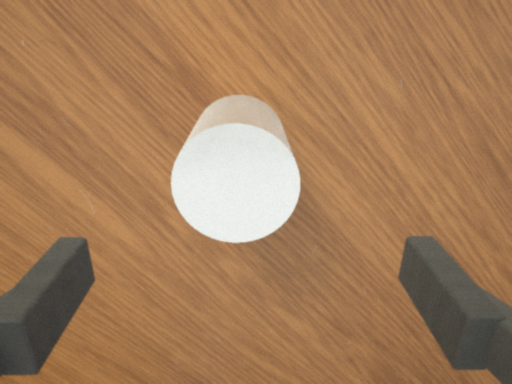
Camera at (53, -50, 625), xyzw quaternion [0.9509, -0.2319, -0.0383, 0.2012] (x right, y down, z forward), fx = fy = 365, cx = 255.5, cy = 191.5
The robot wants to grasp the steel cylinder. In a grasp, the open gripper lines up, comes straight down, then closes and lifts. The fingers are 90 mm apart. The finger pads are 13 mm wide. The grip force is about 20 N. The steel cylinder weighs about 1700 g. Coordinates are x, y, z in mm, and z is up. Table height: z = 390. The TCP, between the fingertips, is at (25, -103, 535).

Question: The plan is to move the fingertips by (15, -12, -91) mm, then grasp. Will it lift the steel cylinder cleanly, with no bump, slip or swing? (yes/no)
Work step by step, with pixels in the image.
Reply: Open fingertips: (196, 165) and (368, 165)
Their height above the table: 55 mm
Way in: a finger hits the steel cylinder at (186, 168).
Answer: no

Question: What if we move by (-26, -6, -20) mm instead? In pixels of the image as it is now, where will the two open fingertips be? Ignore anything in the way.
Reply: (64, 267) and (316, 266)

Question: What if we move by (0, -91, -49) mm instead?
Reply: (242, 338) and (419, 337)
